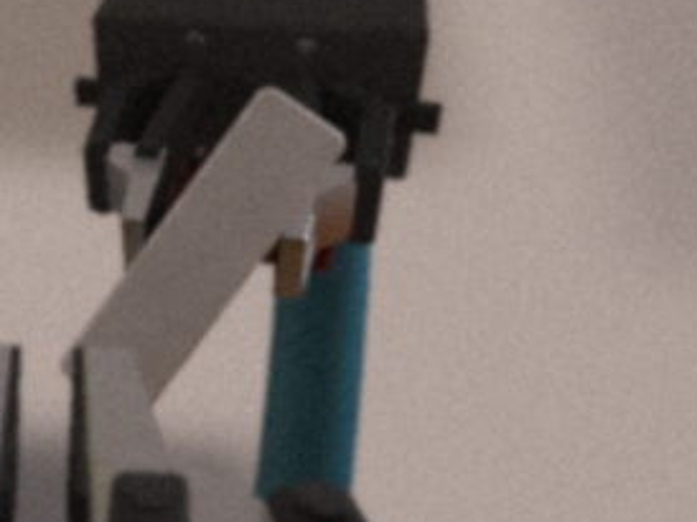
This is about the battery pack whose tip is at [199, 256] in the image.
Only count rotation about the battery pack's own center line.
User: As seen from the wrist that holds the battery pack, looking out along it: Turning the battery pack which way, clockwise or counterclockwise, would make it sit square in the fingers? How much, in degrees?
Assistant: clockwise, 29.9°
